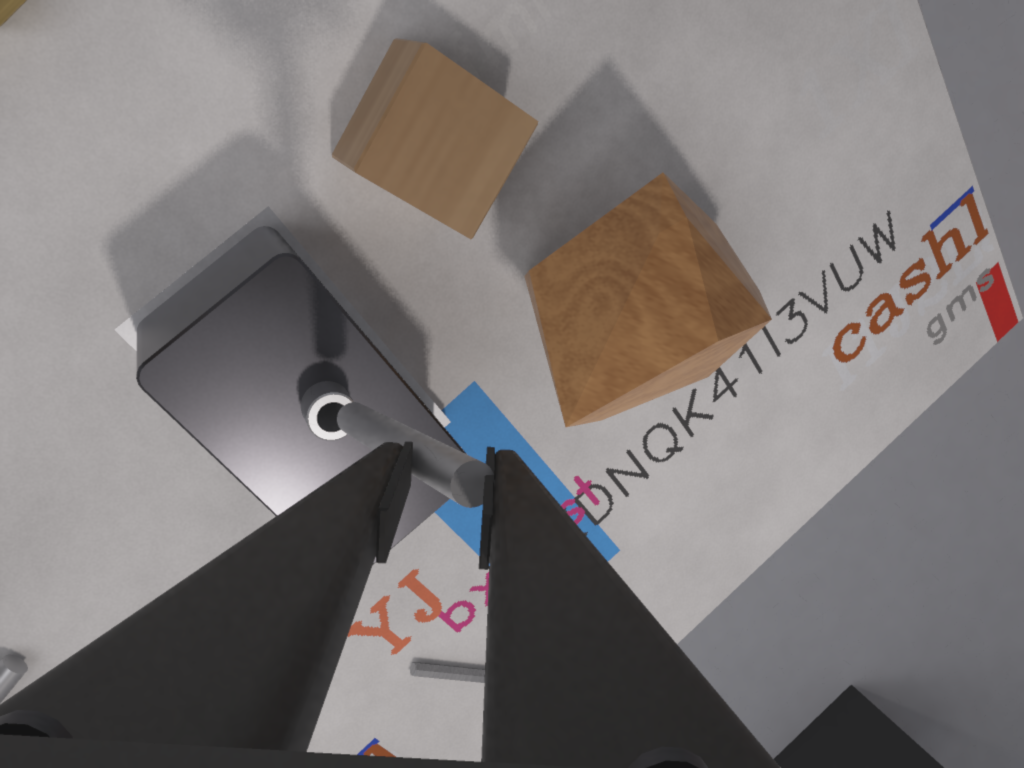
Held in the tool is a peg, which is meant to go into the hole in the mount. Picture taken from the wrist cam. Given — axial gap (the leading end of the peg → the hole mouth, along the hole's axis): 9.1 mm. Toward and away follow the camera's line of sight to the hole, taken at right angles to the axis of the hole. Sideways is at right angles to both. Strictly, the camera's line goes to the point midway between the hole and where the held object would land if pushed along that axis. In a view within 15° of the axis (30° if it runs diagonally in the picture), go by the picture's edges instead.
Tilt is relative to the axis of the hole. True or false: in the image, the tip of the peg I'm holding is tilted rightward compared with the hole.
False

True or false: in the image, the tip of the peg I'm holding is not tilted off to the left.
False

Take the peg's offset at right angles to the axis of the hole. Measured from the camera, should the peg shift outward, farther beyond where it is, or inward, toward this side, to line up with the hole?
Outward

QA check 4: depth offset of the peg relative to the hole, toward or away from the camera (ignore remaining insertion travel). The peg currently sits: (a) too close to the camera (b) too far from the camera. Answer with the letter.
a

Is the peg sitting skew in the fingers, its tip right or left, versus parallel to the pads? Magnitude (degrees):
24° left

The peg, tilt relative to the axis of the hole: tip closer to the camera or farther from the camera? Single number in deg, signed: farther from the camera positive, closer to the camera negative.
9

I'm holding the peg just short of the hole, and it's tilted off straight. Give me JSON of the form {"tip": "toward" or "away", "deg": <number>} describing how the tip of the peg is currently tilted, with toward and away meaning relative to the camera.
{"tip": "away", "deg": 9}

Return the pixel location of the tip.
[353, 418]

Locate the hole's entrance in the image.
[332, 417]

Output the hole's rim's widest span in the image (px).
33

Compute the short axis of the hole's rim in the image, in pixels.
30

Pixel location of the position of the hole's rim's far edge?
[340, 430]

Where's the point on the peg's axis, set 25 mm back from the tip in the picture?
[388, 437]

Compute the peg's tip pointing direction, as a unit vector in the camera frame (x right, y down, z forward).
[-0.42, -0.11, 0.90]

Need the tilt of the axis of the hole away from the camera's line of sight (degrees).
23

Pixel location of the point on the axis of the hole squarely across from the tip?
[340, 432]

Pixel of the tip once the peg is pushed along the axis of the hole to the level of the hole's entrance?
[344, 404]
